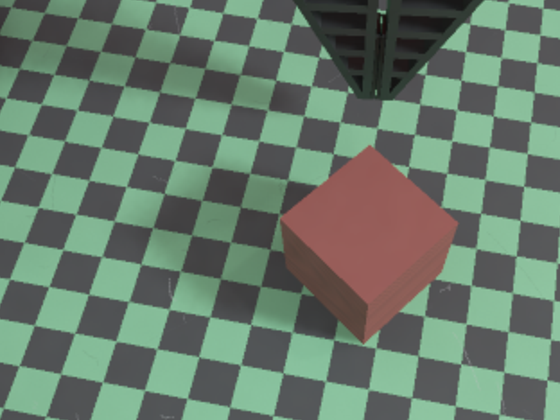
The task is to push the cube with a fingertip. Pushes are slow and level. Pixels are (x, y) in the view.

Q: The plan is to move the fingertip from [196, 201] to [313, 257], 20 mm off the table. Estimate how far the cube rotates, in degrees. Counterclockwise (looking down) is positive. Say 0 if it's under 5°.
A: 26
